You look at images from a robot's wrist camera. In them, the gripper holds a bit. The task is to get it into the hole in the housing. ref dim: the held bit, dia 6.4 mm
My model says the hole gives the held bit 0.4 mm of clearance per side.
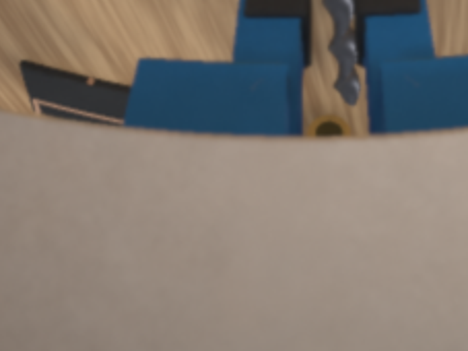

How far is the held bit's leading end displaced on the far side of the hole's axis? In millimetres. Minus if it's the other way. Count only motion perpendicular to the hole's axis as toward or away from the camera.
0.0
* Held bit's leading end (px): [347, 96]
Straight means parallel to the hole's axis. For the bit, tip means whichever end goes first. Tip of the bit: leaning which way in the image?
Right
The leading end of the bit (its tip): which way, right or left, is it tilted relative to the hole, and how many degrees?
Right, 3°
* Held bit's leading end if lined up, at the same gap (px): [327, 96]
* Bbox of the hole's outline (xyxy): [315, 121, 342, 144]
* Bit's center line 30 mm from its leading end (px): [340, 24]
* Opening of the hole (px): [329, 132]
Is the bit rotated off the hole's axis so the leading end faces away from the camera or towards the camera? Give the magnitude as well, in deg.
0°
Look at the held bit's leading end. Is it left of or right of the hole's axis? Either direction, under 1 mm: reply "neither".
Right
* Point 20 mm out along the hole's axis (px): [327, 96]
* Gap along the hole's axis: 19.9 mm
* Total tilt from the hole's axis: 3°
